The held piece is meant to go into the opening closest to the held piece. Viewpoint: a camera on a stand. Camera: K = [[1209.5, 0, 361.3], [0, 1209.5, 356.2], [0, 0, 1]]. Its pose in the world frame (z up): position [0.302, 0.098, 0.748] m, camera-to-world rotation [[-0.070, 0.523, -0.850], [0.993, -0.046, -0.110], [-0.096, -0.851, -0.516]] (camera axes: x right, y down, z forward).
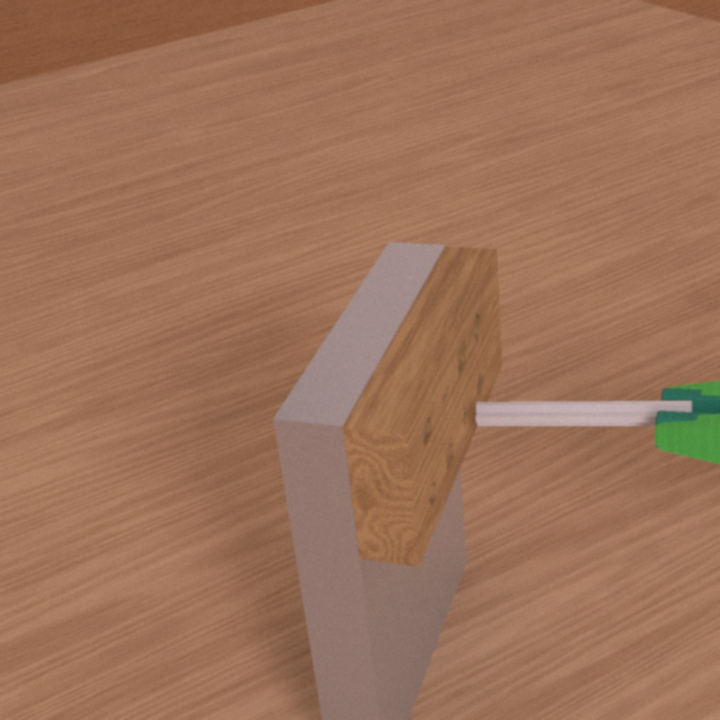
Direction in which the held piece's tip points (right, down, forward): [-0.98, 0.01, 0.19]
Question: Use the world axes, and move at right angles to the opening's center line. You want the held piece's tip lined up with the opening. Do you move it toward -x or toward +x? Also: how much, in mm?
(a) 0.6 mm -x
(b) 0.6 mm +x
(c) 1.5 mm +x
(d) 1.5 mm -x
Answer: c
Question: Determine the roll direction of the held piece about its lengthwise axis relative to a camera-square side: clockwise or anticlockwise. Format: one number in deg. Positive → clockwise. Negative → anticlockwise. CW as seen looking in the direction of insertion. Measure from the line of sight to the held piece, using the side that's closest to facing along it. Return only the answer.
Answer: -29
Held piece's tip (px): (476, 413)
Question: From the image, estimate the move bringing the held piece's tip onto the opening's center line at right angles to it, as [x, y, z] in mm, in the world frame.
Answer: [1.5, -0.4, -0.6]
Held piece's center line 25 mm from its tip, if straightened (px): (552, 421)
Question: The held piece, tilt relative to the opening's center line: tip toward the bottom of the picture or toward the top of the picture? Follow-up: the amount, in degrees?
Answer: 6° down
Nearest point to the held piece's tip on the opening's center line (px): (475, 418)
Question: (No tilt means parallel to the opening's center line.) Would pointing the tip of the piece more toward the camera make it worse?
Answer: Yes
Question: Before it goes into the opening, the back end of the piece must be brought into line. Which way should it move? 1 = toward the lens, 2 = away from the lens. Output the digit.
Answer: 1
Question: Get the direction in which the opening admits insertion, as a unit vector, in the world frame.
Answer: [-0.24, -0.97, 0.00]
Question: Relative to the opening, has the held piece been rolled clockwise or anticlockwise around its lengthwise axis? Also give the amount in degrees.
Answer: 5° clockwise
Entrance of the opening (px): (465, 417)
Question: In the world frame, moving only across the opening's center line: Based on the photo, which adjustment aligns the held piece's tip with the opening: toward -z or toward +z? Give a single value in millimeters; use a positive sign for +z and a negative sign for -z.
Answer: -0.6
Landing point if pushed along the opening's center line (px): (466, 412)
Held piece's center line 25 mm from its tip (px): (554, 413)
